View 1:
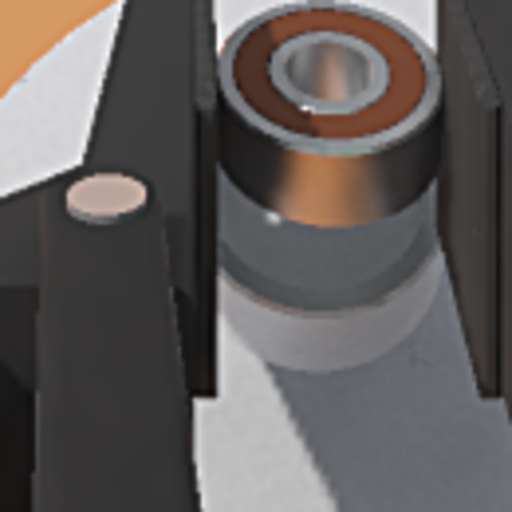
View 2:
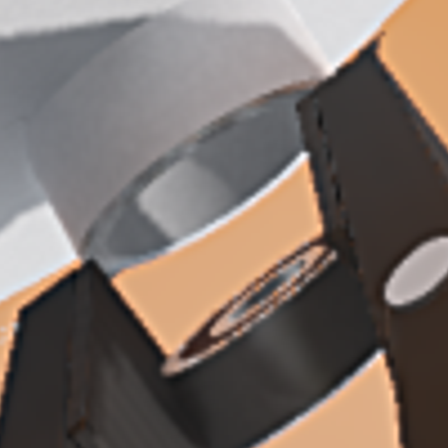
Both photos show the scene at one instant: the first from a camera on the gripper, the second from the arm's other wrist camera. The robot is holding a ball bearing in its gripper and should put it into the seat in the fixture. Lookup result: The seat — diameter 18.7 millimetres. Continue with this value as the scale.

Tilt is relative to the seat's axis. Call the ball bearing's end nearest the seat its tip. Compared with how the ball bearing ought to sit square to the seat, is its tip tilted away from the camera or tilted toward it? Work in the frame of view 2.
Toward it
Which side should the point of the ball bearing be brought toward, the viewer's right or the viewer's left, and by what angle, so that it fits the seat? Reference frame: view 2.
The viewer's right, 3°
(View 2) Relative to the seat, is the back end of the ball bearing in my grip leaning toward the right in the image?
Yes
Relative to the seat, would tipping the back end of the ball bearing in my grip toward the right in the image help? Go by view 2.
No
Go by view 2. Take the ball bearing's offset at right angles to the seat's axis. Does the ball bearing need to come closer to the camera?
No.
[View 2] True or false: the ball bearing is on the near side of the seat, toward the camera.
True
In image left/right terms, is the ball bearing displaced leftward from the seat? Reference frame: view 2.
Yes
